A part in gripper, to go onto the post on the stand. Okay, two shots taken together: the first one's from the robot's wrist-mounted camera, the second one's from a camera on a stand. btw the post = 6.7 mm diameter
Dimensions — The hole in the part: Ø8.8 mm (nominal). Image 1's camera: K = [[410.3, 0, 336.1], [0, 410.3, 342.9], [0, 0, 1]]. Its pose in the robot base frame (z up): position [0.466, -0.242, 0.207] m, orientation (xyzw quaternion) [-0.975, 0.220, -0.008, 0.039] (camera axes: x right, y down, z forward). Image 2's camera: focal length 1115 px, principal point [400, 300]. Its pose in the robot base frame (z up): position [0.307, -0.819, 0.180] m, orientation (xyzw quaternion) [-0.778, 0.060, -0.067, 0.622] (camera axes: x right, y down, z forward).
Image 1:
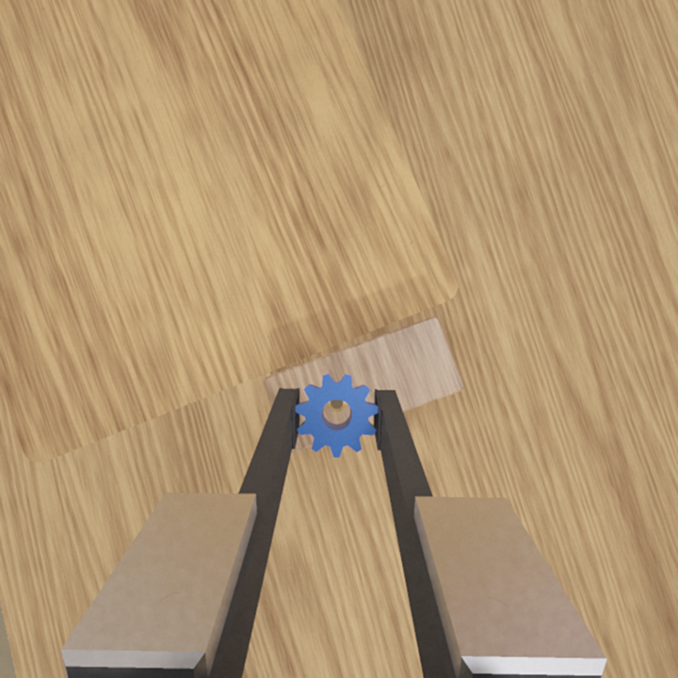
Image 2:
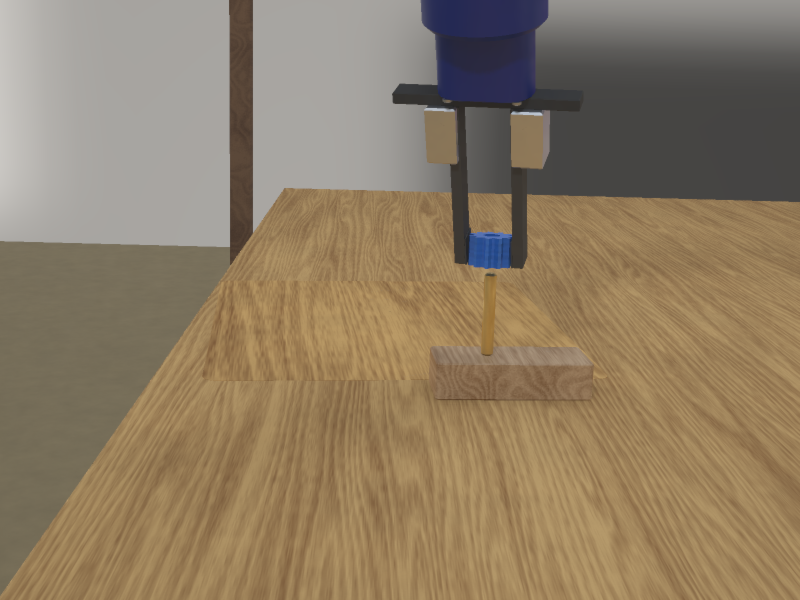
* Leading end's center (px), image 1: [336, 410]
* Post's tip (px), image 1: [336, 402]
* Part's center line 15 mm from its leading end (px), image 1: [336, 414]
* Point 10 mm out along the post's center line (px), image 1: [336, 404]
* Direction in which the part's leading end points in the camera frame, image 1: [0.00, 0.08, 1.00]
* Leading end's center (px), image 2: [490, 264]
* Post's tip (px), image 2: [490, 272]
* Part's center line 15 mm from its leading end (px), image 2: [491, 237]
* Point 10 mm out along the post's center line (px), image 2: [491, 254]
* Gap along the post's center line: 5 mm
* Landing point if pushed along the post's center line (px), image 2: [490, 273]
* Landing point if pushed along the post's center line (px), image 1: [336, 409]

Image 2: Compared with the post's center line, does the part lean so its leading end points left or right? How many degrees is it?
0°

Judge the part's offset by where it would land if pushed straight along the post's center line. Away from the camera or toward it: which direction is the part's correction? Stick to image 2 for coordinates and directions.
Away from the camera.

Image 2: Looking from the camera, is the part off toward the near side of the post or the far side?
Near side

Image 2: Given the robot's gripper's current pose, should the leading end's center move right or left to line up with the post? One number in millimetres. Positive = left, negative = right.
0
